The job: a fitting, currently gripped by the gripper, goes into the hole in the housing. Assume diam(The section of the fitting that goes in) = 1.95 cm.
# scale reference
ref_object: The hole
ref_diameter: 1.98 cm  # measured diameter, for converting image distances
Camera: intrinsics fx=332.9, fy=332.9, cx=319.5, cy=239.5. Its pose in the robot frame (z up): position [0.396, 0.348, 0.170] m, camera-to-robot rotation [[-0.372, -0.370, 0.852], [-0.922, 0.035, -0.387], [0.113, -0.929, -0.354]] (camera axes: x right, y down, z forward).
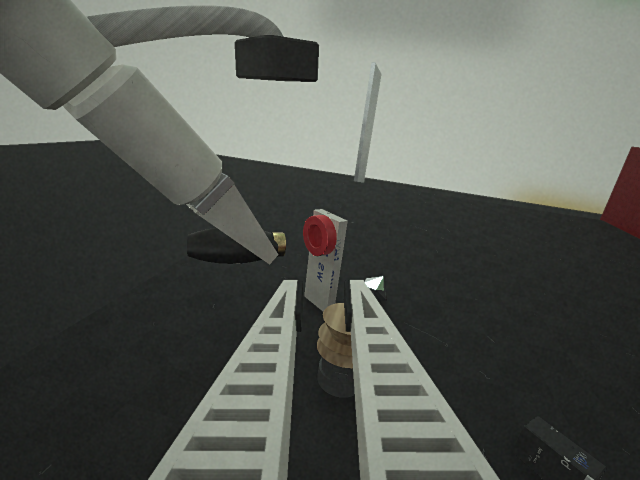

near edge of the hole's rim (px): [321, 235]
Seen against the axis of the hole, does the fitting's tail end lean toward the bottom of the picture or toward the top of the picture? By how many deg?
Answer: up, 9 deg
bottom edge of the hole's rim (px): [316, 247]
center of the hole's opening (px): [314, 236]
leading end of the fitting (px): [283, 244]
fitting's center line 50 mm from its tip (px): [218, 245]
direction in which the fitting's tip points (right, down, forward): [0.95, 0.00, 0.30]
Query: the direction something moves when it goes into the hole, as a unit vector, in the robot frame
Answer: [0.27, -0.96, 0.00]
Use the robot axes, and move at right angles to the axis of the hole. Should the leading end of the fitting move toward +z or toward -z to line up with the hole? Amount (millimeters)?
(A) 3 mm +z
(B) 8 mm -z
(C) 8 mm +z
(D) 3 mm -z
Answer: A
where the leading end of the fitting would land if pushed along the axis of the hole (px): [314, 239]
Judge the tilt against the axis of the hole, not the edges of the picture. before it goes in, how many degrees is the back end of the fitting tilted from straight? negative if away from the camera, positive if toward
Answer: -19°
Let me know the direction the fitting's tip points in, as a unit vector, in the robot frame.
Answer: [-0.09, -1.00, 0.00]
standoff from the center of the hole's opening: 31 mm
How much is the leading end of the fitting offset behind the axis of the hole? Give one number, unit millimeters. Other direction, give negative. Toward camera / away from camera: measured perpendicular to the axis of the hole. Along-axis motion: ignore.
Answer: 1
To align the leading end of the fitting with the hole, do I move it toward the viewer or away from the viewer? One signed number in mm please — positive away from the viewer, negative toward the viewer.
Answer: -1
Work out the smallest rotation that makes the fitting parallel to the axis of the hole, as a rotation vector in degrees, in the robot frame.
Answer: [0, 0, 21]
